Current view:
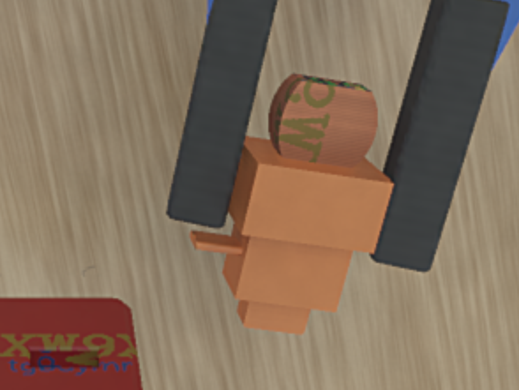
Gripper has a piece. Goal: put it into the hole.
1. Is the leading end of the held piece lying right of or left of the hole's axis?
right
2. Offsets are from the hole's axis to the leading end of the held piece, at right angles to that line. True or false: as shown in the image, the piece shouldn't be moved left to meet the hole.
False
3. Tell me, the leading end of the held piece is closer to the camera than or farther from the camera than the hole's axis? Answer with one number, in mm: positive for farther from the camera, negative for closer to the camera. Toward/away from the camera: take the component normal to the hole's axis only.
11.4
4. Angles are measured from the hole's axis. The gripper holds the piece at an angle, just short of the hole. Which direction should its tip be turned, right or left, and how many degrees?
Right, 9 degrees
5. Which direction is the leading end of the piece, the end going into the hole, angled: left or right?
left
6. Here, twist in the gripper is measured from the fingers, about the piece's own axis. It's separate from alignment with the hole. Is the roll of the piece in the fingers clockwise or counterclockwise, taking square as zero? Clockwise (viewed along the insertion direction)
counterclockwise
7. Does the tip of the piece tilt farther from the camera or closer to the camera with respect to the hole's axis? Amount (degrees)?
closer, 4°
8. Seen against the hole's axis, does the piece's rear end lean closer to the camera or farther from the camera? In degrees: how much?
farther, 4°
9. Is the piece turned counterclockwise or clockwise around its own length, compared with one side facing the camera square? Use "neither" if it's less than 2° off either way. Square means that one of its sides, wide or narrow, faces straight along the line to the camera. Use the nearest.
counterclockwise
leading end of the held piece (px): x=269, y=324
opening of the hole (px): x=64, y=357
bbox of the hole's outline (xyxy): [29, 347, 99, 366]
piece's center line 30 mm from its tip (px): x=319, y=131
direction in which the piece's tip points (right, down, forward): [-0.17, 0.94, 0.31]
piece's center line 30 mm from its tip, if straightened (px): x=285, y=131
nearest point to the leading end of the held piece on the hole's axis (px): x=64, y=351
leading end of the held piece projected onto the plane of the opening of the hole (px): x=268, y=330
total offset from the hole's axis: 31.4 mm
